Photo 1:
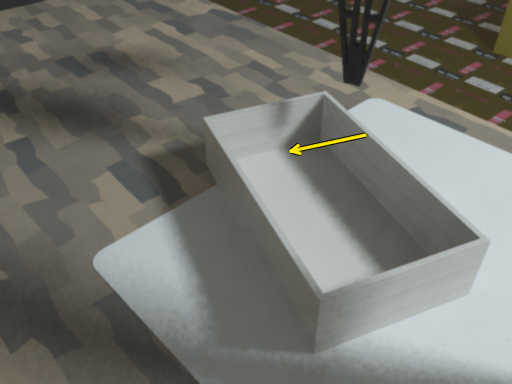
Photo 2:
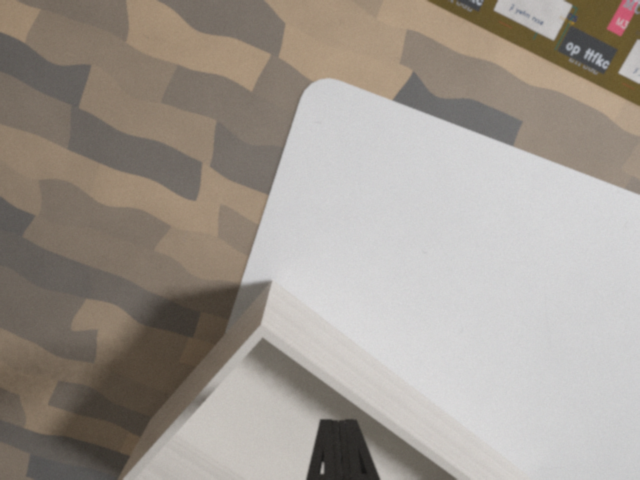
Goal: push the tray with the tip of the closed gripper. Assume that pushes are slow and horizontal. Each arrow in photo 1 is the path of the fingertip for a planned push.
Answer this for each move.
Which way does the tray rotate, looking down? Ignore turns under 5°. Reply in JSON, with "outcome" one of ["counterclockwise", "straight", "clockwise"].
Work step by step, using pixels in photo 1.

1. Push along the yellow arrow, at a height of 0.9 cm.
Center of mass: (320, 204)
Path: (364, 135) to (291, 151)
Looking along the push, its line passes 8.0 cm right of the center of mass.
Pushing on the right turns it counterclockwise.
Answer: {"outcome": "counterclockwise"}
